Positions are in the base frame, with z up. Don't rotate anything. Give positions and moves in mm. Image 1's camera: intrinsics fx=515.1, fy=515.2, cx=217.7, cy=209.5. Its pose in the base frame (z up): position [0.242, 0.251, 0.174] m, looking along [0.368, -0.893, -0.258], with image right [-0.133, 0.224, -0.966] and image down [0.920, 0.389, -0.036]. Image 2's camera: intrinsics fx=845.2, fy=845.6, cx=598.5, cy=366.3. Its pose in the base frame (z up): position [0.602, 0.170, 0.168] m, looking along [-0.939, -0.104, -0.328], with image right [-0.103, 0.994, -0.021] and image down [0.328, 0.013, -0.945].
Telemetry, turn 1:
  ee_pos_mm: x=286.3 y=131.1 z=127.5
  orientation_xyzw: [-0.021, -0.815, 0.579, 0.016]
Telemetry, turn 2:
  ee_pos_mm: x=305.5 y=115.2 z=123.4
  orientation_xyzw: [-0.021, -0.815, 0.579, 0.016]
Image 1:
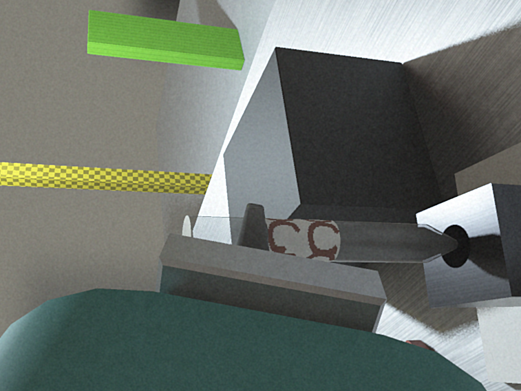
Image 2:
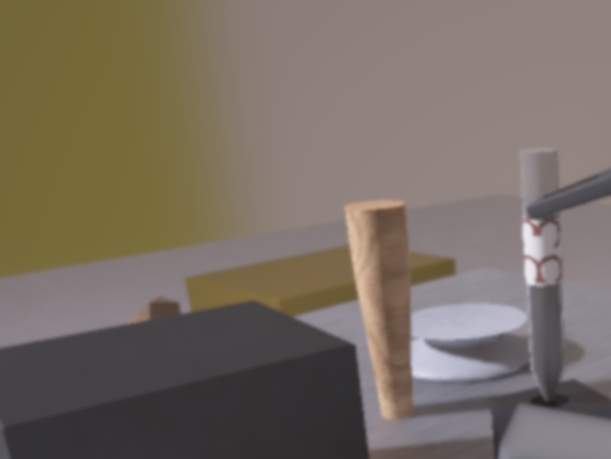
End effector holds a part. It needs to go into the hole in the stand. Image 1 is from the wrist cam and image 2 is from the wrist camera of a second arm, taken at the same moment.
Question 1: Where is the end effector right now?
x=305.5 y=115.2 z=123.4
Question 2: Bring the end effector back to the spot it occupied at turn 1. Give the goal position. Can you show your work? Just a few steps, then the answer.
Now at x=305.5 y=115.2 z=123.4
Move by x=-19.2 y=15.9 z=4.1
x: 305.5 - 19.2 = 286.3
y: 115.2 + 15.9 = 131.1
z: 123.4 + 4.1 = 127.5
Final answer: x=286.3 y=131.1 z=127.5
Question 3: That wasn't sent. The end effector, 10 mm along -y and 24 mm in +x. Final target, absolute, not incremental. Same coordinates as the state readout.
x=329.5 y=105.2 z=123.4
